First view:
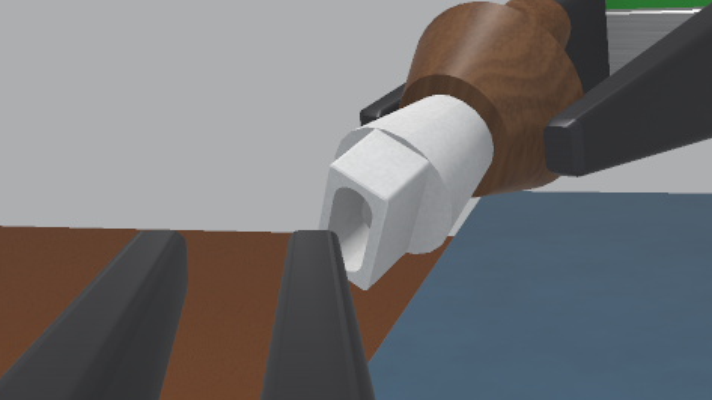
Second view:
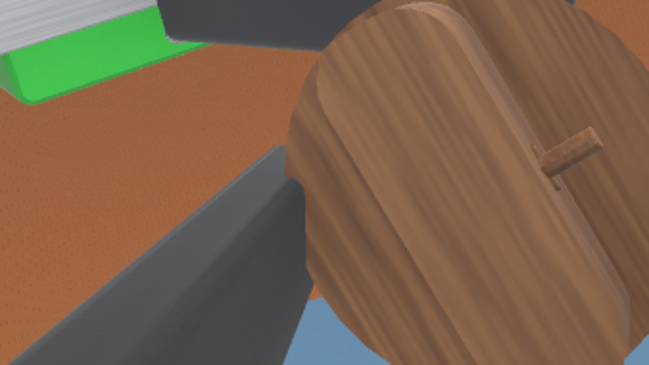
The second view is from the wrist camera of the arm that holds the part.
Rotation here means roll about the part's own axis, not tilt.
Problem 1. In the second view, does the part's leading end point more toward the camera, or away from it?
Away
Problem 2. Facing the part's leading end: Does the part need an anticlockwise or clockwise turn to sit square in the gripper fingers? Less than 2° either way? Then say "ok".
Anticlockwise
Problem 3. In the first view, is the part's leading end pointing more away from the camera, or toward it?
Toward
